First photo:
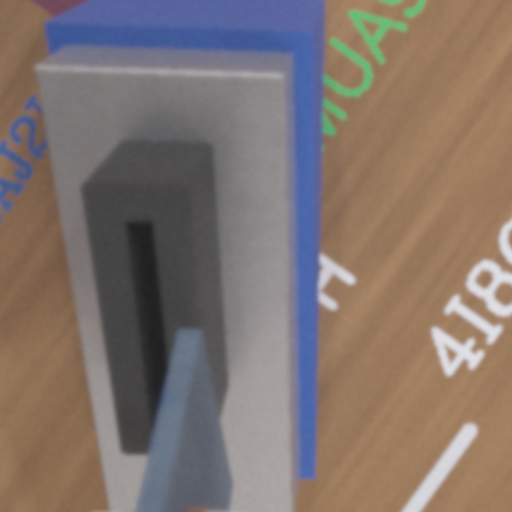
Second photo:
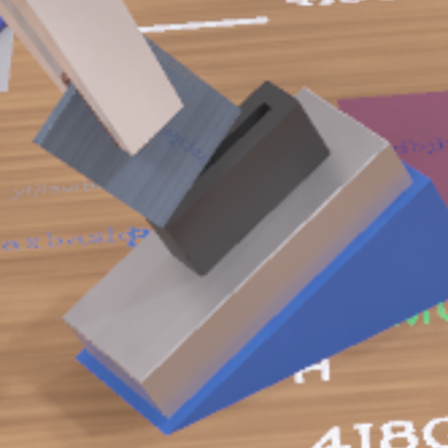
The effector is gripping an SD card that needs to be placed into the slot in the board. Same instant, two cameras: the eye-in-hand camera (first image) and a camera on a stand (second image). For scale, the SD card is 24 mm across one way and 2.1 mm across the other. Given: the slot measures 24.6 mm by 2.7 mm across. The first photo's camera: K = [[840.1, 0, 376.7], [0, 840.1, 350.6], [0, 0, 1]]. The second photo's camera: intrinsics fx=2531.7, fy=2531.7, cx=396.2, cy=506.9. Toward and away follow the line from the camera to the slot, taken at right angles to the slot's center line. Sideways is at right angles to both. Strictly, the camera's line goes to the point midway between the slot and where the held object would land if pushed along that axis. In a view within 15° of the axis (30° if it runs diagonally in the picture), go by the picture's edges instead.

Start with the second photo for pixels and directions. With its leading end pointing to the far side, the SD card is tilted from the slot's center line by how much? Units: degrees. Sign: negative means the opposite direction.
3.8

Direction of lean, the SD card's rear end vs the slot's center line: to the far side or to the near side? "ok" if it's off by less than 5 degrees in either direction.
ok

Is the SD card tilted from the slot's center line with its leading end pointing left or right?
right

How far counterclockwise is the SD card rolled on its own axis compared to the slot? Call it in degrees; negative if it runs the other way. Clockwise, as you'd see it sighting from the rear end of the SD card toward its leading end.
1.8

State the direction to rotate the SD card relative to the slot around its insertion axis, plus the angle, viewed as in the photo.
clockwise, 1.8°

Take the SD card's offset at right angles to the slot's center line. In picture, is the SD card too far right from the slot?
No

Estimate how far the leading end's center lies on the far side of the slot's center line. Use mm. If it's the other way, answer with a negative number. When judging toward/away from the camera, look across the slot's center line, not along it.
-7.7

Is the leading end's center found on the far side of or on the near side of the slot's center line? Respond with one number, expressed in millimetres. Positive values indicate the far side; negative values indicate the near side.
-7.7

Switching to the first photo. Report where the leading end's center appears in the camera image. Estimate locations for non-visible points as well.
(209,413)

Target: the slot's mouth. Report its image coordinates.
(151,332)

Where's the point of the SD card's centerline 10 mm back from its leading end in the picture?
(193,495)

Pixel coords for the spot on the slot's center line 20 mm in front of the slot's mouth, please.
(97,449)

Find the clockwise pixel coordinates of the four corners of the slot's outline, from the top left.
(124,220), (152,221), (175,429), (151,428)

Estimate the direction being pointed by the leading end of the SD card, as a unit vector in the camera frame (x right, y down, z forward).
[0.00, -0.71, 0.70]

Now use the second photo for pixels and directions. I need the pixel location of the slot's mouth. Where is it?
(217,153)

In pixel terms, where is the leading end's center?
(199,167)

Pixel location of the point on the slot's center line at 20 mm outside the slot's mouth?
(165,76)

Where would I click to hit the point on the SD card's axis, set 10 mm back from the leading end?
(162,141)

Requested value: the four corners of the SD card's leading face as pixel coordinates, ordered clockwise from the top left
(235,106), (242,110), (162,229), (155,224)

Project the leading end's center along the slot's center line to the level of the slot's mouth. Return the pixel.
(215,191)

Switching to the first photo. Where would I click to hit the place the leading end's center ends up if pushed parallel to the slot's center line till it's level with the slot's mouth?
(218,379)
